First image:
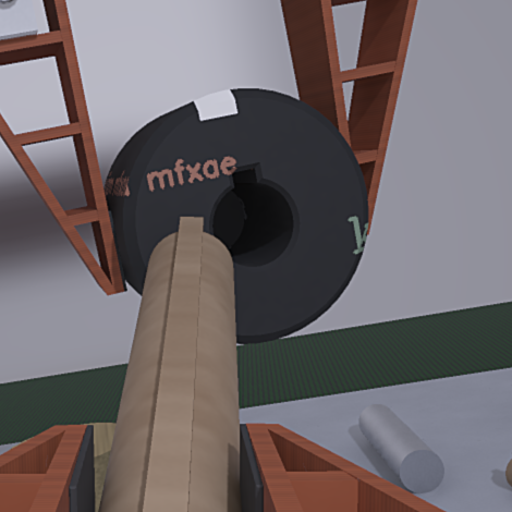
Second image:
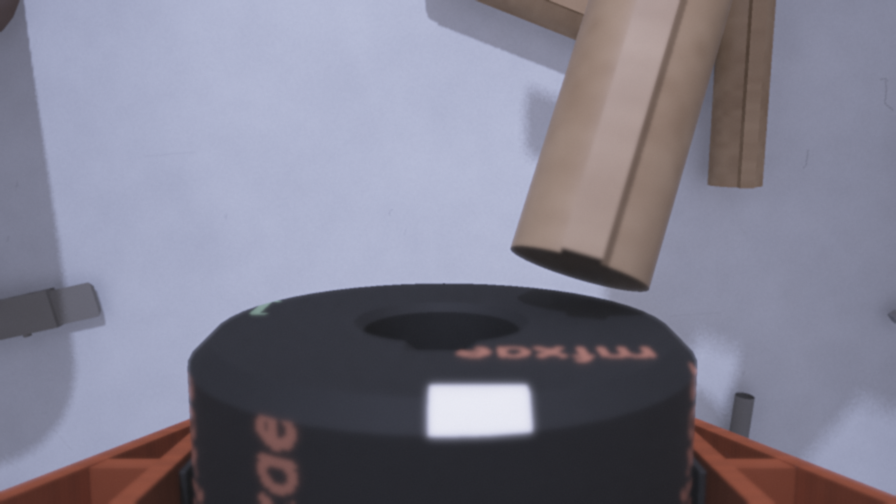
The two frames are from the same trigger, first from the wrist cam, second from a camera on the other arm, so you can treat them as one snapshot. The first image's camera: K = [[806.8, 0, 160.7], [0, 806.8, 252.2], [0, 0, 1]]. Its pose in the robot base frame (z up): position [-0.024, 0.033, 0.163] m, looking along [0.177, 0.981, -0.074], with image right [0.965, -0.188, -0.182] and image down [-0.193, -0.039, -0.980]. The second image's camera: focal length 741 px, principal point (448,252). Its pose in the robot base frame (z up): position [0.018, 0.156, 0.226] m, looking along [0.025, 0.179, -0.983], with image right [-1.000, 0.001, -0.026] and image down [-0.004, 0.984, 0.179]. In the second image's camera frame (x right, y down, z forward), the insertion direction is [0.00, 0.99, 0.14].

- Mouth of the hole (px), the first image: (255,225)
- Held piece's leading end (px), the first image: (190,269)
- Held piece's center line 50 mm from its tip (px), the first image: (177,438)
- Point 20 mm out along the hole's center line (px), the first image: (293,230)
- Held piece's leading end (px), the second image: (578,269)
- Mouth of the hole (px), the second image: (441,320)
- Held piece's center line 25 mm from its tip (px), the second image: (643,55)
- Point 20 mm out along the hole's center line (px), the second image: (441,118)
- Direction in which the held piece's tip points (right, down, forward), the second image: [-0.31, 0.94, -0.12]
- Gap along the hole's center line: 0.0044 m
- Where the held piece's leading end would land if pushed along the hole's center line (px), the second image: (577,309)
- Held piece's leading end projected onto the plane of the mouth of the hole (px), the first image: (185,267)
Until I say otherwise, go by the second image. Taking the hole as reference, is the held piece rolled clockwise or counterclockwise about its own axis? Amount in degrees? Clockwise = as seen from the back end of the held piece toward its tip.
Clockwise, 10.8°
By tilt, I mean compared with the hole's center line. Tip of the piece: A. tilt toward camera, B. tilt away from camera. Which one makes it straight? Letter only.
B
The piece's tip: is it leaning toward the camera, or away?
toward
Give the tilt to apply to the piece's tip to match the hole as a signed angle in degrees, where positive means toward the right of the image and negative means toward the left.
+16.5°
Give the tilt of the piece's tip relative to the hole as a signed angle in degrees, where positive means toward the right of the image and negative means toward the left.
-16.5°
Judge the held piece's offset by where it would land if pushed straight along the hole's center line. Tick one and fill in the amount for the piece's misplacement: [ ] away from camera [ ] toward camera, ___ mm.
Away from camera, 6.0 mm
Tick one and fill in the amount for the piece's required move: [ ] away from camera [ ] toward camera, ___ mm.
Toward camera, 6.0 mm
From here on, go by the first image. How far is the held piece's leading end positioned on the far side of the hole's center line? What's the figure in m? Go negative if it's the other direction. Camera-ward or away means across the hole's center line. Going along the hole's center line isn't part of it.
-0.0108
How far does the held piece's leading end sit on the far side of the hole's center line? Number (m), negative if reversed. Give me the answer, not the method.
-0.0108
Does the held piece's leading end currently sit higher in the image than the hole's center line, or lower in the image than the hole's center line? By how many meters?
Lower, 0.0108 m
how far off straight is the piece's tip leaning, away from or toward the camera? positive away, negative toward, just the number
+9.8°
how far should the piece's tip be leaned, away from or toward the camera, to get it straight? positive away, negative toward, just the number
-9.8°
